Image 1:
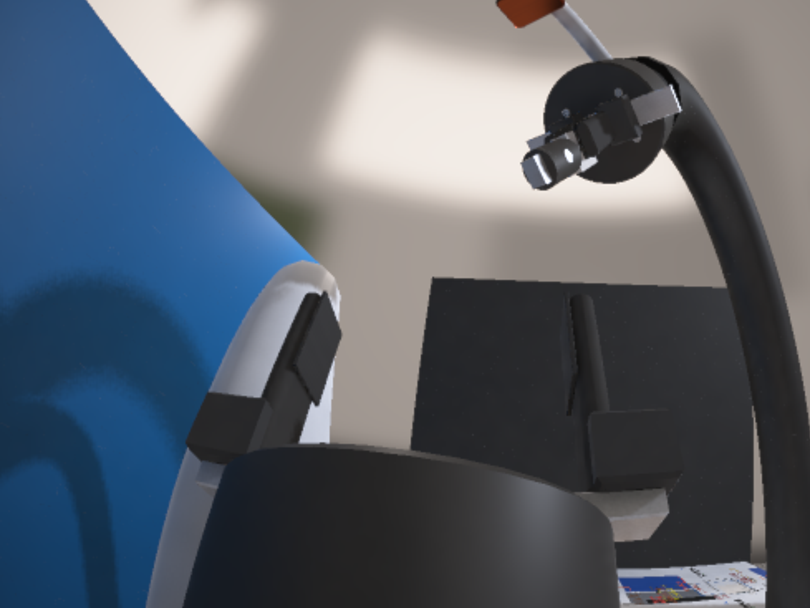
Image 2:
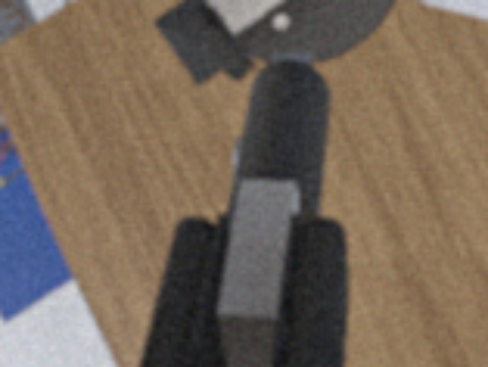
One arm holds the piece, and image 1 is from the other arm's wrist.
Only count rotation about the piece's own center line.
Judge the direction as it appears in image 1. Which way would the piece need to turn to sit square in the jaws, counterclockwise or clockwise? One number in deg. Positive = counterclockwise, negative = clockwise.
-3
